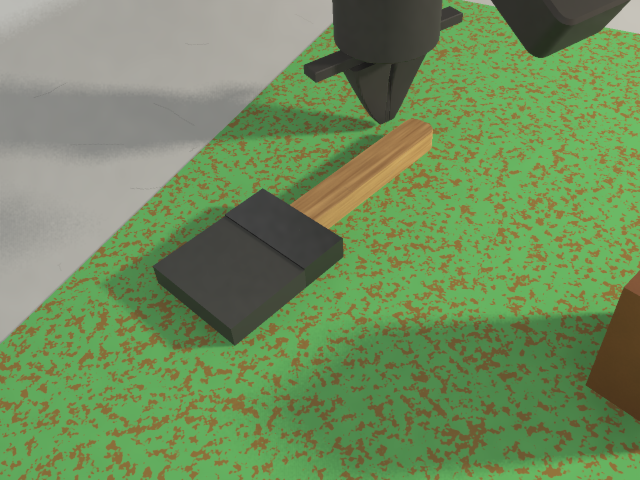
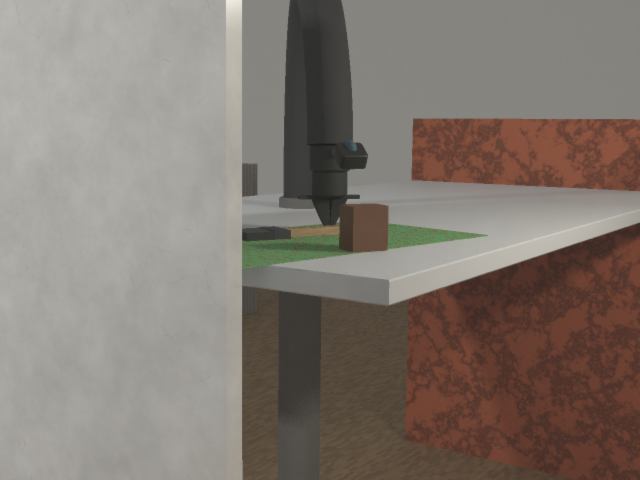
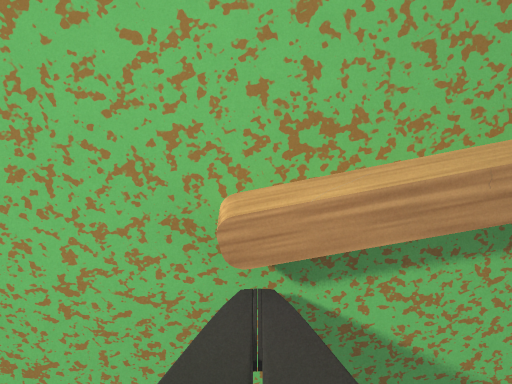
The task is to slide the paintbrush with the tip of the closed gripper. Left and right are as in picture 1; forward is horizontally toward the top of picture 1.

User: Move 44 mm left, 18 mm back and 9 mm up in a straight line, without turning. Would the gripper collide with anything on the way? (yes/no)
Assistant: no
